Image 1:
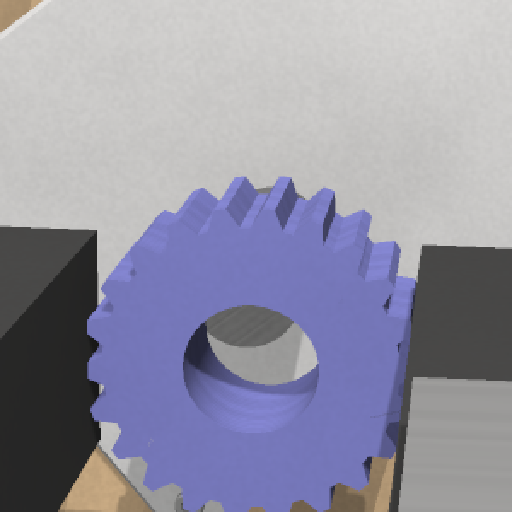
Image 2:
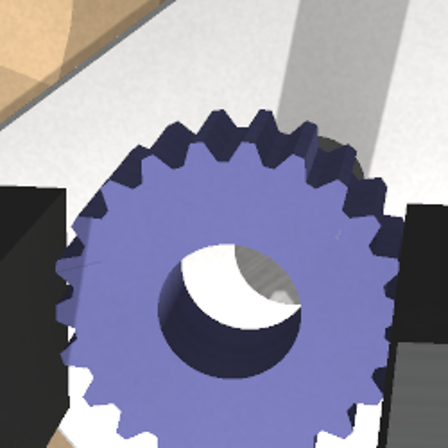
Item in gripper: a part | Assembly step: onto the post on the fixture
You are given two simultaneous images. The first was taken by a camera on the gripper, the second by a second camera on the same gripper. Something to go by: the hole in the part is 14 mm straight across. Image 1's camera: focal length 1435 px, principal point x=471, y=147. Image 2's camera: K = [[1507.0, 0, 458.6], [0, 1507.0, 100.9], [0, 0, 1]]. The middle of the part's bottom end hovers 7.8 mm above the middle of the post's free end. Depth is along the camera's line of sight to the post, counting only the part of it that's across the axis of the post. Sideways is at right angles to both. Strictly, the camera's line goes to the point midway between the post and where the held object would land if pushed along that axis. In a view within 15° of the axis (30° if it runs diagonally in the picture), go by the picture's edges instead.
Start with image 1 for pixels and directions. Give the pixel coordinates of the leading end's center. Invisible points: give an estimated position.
x=268, y=326
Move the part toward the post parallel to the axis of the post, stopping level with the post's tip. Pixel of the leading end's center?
x=278, y=302
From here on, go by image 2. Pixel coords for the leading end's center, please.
x=248, y=267
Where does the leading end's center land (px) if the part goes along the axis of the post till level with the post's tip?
x=257, y=243
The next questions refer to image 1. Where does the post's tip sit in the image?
x=245, y=295
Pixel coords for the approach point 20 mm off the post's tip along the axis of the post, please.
x=214, y=359
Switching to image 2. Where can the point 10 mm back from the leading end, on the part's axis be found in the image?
x=234, y=301
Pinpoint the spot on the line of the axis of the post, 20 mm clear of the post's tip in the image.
x=270, y=318
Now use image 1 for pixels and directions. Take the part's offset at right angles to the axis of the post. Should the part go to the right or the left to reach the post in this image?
The left
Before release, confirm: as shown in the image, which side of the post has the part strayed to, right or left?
Right
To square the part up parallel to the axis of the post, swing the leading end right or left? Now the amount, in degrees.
0°
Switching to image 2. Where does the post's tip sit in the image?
x=292, y=250
